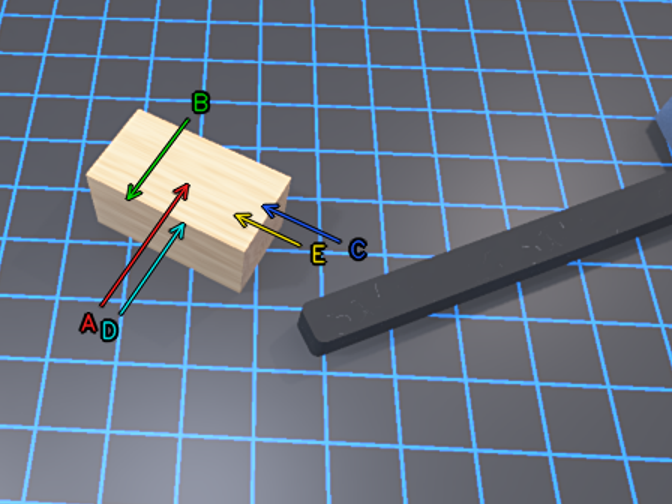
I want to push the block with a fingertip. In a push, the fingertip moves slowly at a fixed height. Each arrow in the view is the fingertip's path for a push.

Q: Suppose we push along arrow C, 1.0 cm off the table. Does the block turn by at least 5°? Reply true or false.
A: true
